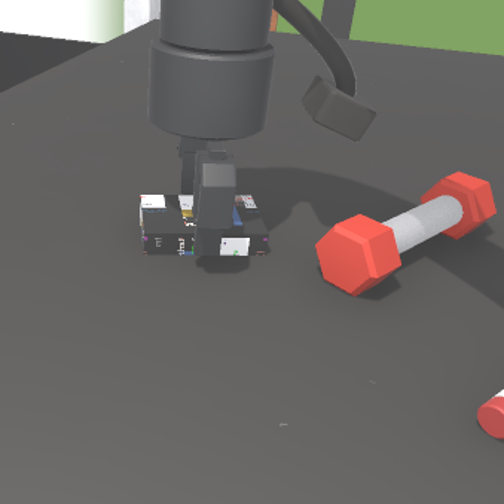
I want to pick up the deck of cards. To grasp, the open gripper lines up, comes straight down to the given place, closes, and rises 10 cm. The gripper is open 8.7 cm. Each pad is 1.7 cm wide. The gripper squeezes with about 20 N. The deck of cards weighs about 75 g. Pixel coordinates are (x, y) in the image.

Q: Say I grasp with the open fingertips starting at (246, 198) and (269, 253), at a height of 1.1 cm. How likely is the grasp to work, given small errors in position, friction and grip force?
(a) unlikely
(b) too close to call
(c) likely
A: c
